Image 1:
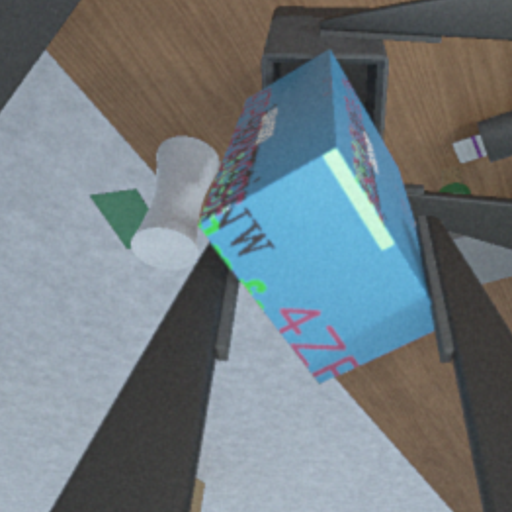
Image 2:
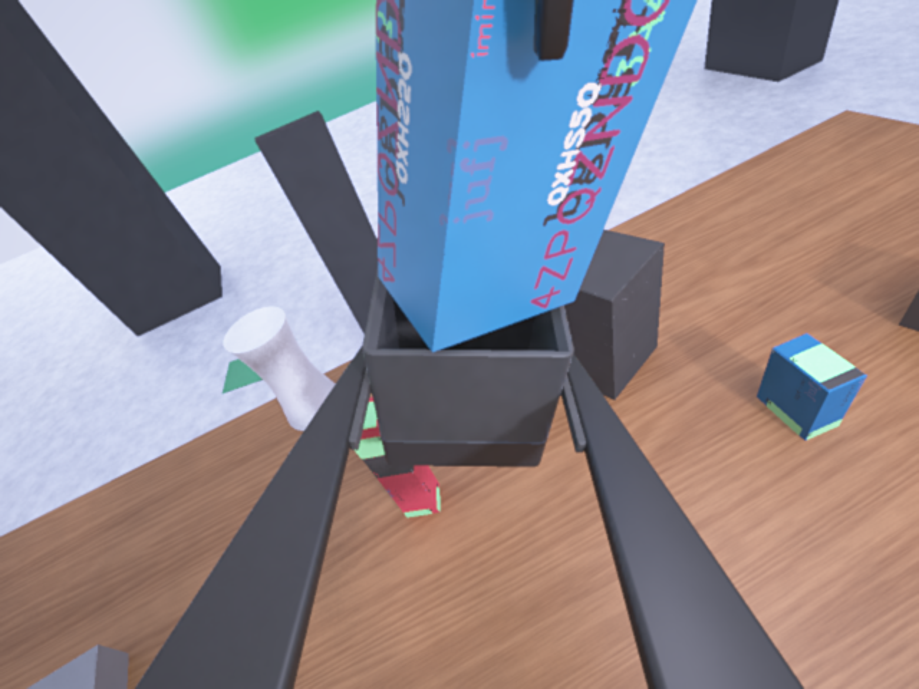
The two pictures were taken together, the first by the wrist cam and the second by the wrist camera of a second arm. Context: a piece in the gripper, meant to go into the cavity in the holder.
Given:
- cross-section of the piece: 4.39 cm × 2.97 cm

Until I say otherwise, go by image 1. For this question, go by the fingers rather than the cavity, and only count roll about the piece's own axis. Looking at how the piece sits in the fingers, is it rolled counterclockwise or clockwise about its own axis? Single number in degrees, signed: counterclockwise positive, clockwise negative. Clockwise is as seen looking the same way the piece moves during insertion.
31
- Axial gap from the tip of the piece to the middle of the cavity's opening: 4.7 mm
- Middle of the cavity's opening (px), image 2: (467, 302)
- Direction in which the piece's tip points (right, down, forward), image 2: [-0.11, 0.67, 0.74]
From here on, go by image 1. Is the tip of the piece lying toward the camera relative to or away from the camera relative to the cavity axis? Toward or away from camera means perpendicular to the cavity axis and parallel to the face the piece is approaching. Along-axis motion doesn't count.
Toward
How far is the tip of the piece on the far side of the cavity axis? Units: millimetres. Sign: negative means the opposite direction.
-2.5
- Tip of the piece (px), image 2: (477, 289)
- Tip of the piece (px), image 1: (324, 134)
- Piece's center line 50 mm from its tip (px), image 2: (517, 84)
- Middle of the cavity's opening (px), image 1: (324, 135)
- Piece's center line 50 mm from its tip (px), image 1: (325, 201)
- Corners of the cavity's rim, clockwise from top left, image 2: (389, 265), (544, 267), (560, 346), (375, 343)
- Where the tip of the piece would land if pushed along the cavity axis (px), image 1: (324, 128)
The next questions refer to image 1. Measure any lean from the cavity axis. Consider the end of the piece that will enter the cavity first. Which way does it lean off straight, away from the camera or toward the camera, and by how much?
Away from the camera, 6°
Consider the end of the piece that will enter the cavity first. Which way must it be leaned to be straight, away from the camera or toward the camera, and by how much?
Toward the camera, 6°
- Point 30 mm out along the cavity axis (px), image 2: (470, 202)
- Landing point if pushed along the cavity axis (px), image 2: (476, 302)
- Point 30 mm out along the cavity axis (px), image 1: (324, 180)
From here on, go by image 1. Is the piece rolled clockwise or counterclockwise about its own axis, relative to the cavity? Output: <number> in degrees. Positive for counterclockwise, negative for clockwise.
31
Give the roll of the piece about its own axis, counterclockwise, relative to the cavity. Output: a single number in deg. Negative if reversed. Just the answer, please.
31
